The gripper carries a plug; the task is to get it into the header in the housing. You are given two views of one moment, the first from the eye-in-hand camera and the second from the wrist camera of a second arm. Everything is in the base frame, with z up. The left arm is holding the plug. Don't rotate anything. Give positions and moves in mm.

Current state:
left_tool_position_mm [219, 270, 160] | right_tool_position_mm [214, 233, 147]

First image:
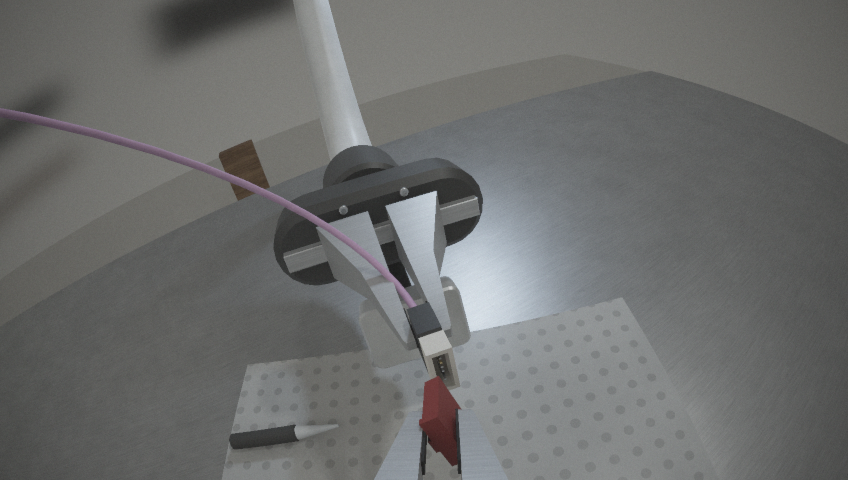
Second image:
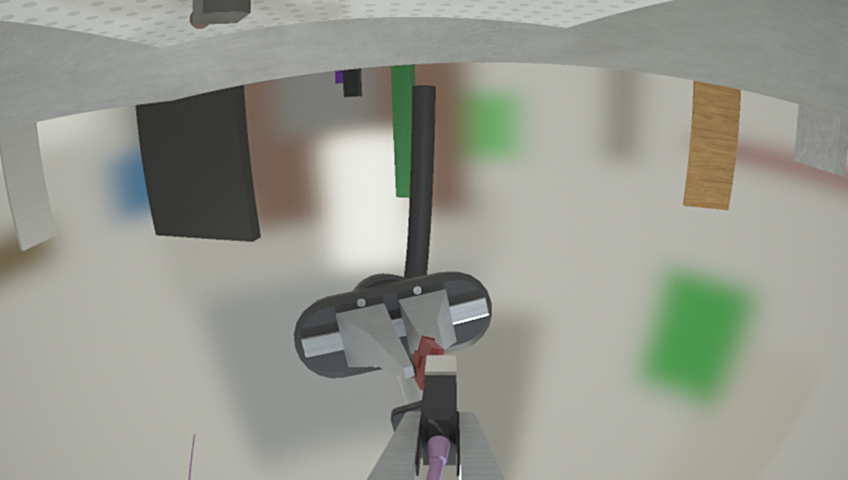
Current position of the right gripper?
[214, 233, 147]
